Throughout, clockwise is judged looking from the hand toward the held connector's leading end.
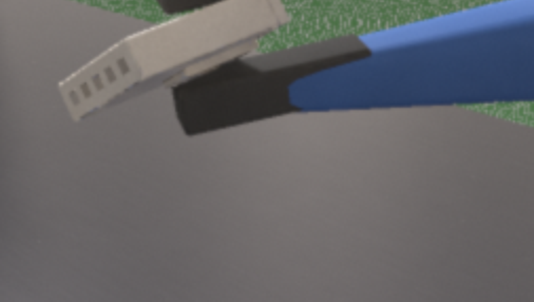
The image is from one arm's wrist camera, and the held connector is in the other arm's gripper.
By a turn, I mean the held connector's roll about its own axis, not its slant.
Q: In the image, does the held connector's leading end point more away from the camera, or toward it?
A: toward
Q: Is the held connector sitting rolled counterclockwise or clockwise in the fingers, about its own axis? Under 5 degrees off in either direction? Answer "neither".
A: clockwise
